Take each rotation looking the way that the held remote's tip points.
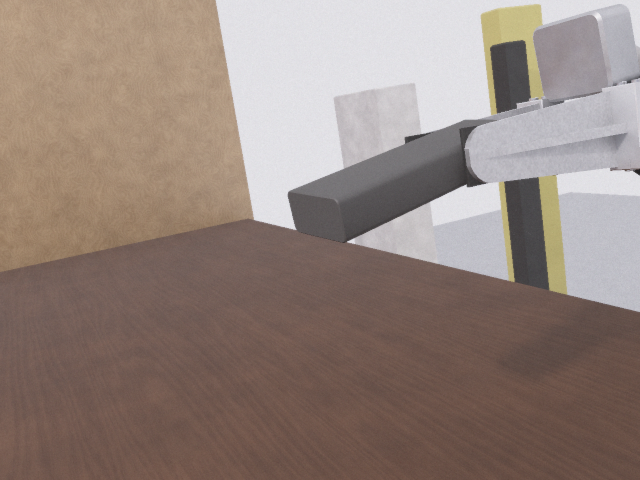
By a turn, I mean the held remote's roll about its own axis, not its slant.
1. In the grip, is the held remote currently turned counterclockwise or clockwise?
counterclockwise
